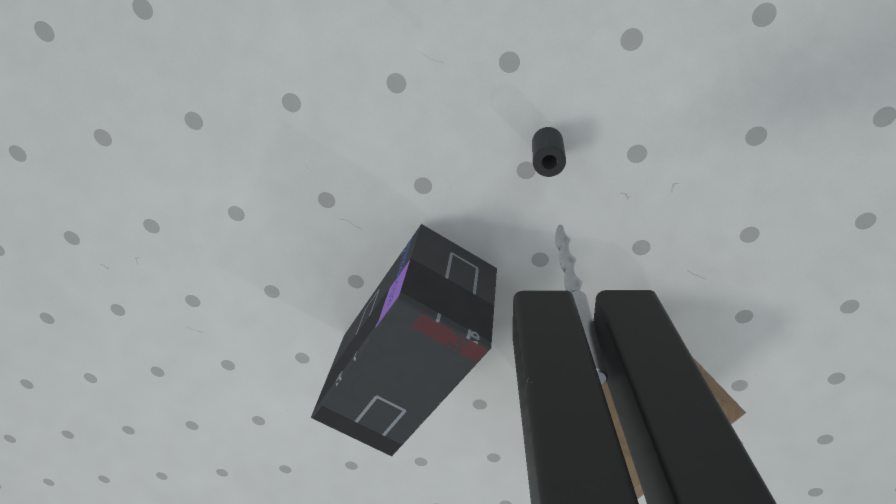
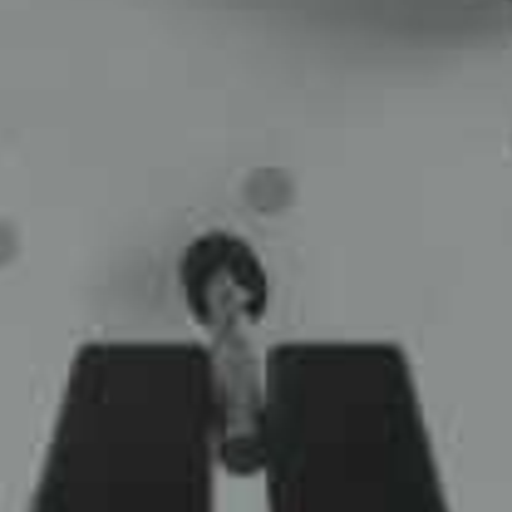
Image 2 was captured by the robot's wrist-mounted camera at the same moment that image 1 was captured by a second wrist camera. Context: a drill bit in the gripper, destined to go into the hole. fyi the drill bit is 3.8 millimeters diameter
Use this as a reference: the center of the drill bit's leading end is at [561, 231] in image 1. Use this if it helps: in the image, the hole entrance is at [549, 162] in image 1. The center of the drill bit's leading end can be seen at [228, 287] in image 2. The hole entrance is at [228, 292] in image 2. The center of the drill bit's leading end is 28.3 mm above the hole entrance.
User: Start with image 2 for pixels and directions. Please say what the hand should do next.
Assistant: Swing the drill bit's back end 3° right and 3° toward the top of the picture, pivoting on its leading end. Move the drill bit 2 mm right and 6 mm toward the bottom of the picture. Then slide it straight in.
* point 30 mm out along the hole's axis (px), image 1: [554, 213]
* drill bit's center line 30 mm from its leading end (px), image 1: [577, 301]
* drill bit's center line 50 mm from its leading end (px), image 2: [242, 444]
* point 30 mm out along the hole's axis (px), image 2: [250, 347]
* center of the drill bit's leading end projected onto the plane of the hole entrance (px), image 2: [209, 243]
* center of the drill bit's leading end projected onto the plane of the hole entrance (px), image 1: [555, 181]
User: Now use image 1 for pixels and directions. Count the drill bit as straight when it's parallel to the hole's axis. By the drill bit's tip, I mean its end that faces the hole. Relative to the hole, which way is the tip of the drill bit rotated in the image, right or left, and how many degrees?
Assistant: Left, 3 degrees
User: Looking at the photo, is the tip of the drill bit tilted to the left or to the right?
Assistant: To the left.
